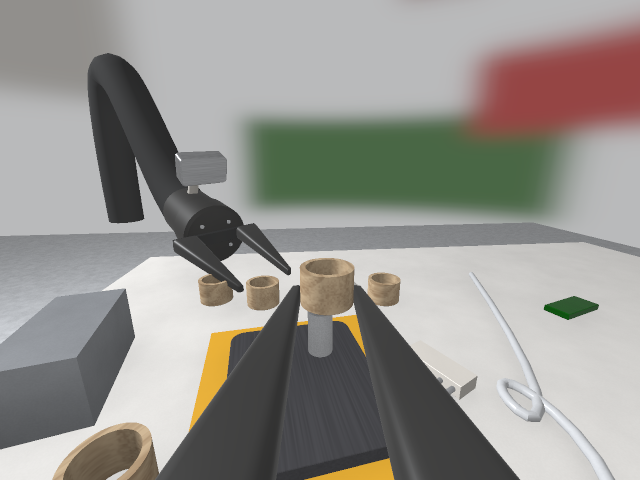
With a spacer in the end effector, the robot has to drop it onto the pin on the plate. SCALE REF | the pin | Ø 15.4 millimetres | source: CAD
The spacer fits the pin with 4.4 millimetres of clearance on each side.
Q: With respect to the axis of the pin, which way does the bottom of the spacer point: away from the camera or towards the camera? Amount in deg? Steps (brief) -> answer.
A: If it were straight, the spacer would be seen about 62° from end-on
It's seen about 62° from end-on
Its rear end leans 62 - 62 = 0°
Answer: 0 deg

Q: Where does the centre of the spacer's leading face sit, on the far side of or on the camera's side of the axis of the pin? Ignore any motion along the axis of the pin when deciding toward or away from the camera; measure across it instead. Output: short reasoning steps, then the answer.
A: Bottom at (326, 301), pin at (320, 309)
Gap along the axis ≈ 8.7 mm
Pushed straight on, it lands at (326, 315)
Its miss has a component of 5.2 px towards the camera
Scale that way ≈ 0.85 px/mm
Offset = 5.2 / 0.85 = 6.1 mm
Answer: camera's side

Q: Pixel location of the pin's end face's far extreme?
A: (320, 303)

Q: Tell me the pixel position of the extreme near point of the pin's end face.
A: (320, 316)

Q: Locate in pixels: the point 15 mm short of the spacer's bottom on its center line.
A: (326, 278)

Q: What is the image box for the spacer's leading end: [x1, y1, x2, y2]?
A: [300, 290, 353, 315]

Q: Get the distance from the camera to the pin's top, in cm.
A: 17.8 cm

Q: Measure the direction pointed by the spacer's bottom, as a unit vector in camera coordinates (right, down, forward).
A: [0.00, 0.96, 0.26]

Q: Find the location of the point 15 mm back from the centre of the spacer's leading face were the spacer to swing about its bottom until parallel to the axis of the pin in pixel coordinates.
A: (326, 278)
